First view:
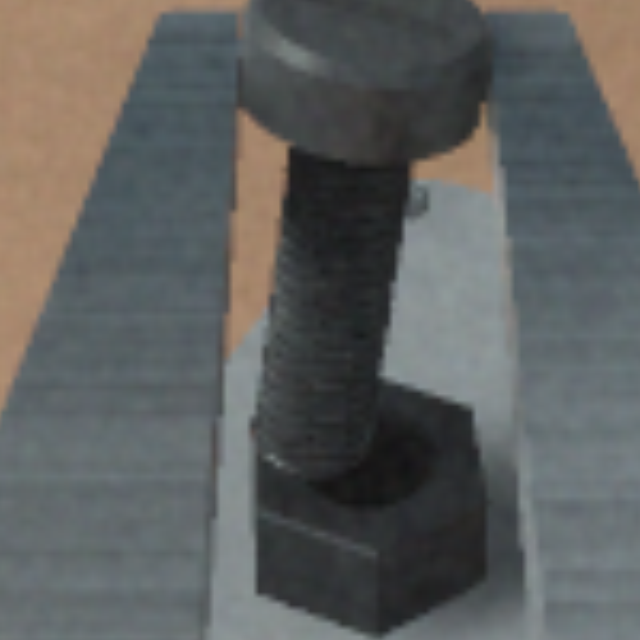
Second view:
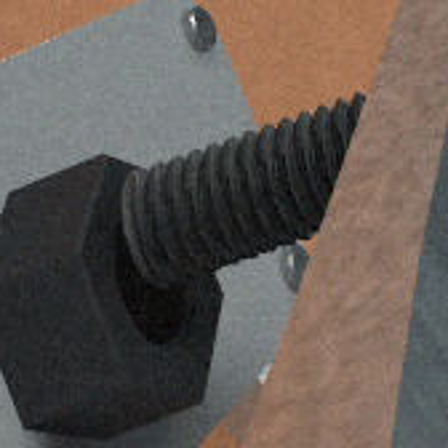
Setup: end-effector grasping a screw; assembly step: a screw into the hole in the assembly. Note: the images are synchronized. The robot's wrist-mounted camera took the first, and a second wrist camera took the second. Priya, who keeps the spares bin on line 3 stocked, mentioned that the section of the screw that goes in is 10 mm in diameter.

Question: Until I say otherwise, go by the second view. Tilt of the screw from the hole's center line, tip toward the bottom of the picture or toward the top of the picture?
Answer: Up
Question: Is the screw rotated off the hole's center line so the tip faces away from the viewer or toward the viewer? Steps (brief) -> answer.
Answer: If it were straight, the screw would be seen about 60° from end-on
It's seen about 68° from end-on
Its back end leans 68 - 60 = 8° away from the viewer, so its tip points toward the viewer
Answer: Toward
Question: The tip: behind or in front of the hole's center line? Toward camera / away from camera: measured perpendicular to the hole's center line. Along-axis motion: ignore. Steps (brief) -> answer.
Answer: The second view: tip at (146, 230), hole at (156, 275)
The first view: tip at (311, 441), hole at (366, 456)
Let g be the gap along the axis, d the offset away from the second view's camera, and s the offset downward in the second view
s ≈ -3.7 mm
In the second view it looks 0.2 mm out along the axis: 0.87 g + 0.5 d + 0.01 s = 0.2
In the first view it looks -4.6 mm across the axis (right is positive): 0.56 d + 0.83 s = -4.6
Solving: g = 1.8 mm, d = -2.7 mm
Answer: In front
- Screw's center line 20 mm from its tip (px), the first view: (339, 243)
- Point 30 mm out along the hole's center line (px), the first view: (368, 172)
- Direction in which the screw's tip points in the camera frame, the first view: [-0.12, 0.88, 0.45]
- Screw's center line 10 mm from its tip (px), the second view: (259, 190)
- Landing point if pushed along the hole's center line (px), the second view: (126, 238)
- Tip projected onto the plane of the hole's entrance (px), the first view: (311, 457)
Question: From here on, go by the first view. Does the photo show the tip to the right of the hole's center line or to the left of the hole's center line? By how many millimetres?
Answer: 4.6 mm left
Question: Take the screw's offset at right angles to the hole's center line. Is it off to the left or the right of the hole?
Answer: left
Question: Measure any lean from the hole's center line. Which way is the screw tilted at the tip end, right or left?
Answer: Left
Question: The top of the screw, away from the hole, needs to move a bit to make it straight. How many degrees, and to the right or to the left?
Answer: 7° to the left
